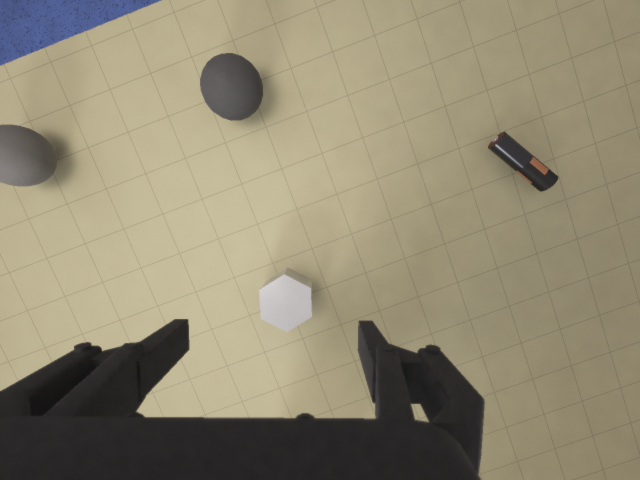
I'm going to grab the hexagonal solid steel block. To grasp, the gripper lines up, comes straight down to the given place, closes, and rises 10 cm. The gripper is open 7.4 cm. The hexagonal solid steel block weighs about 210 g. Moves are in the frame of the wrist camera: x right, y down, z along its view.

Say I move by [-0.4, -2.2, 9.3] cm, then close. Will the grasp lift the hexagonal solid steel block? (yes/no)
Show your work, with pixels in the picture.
Open fingertips: [237, 266] and [336, 267]
Their height above the table: 0.5 cm
Way in: clear.
The fingers overlap it by 2.0 cm from their tips.
They only catch its edge, so the first finger pushes it aside.
Answer: no

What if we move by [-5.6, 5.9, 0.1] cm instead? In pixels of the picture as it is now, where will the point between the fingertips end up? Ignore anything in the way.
[147, 467]

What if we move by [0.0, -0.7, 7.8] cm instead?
[290, 290]
